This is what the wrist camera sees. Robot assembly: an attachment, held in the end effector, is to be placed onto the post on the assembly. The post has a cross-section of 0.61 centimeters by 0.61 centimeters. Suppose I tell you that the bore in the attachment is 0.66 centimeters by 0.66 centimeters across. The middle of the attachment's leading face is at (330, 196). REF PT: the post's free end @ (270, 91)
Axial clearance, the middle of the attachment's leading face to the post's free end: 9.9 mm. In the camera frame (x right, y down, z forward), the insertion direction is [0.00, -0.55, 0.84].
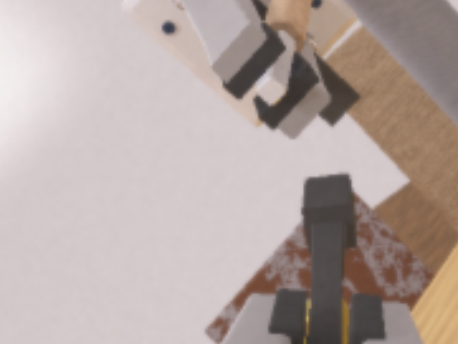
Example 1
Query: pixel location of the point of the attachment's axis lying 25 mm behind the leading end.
(328, 238)
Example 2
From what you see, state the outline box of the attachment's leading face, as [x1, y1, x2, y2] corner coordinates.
[304, 171, 356, 219]
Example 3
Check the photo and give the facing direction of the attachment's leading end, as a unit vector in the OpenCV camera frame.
[-0.03, -0.47, 0.88]
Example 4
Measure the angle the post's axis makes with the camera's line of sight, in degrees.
23
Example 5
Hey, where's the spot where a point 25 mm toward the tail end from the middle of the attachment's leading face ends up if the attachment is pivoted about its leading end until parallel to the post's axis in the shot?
(326, 246)
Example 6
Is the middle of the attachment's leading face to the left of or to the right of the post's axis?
right
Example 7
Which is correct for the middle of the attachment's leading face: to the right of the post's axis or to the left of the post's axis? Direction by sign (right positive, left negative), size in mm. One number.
18.6
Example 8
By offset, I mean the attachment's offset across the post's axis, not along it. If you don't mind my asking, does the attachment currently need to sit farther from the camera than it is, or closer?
closer
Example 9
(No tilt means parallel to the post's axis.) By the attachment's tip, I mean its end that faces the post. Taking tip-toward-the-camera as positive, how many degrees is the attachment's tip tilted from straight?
-5 degrees
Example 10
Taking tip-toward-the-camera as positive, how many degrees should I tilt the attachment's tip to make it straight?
5 degrees
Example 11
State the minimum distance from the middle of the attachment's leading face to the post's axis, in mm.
28.4
